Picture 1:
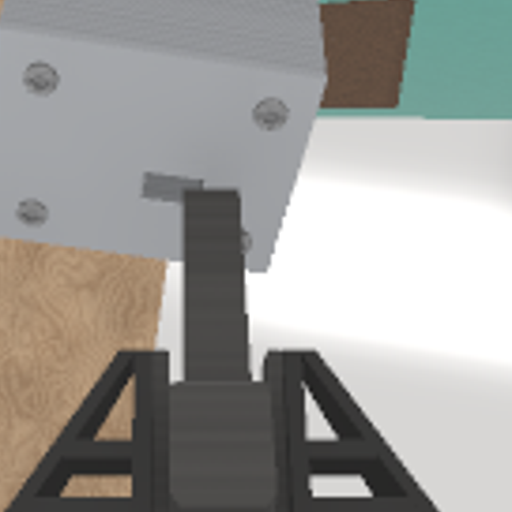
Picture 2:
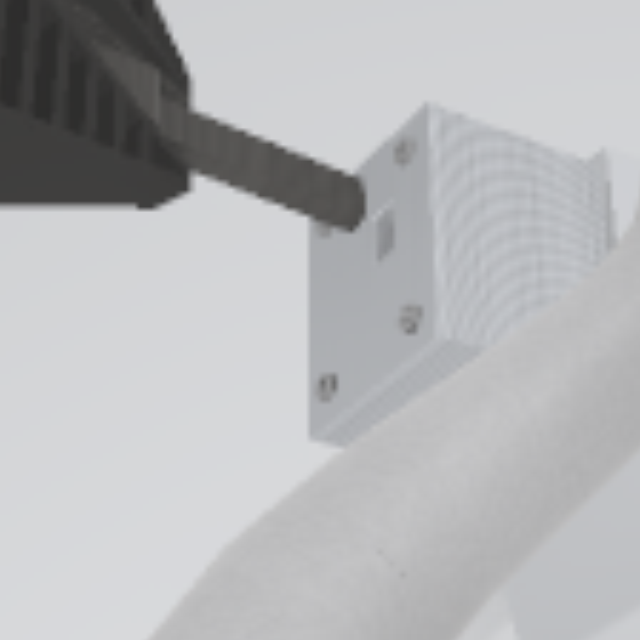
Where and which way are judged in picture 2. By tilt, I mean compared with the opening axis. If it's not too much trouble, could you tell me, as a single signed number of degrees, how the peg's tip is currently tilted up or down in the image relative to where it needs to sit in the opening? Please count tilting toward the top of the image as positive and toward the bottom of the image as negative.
-4°

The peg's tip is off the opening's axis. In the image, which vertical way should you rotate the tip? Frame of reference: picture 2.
Up

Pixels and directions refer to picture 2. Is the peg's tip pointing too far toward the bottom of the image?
Yes

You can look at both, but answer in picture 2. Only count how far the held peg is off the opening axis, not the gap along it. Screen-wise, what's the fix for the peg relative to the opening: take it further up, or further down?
Take it further down on the screen.

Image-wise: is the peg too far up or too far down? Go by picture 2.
Too far up

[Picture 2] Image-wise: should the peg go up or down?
Down

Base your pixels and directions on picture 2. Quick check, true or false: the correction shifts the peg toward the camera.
True

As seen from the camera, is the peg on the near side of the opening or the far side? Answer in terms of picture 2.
far

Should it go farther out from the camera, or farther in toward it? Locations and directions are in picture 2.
Farther in toward the camera, 4.4 mm.

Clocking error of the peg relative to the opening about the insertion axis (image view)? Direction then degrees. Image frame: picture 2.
CCW 9 deg

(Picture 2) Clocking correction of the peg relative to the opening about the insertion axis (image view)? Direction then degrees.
CW 9 deg

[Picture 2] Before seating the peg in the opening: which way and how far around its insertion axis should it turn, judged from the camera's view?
clockwise 9°
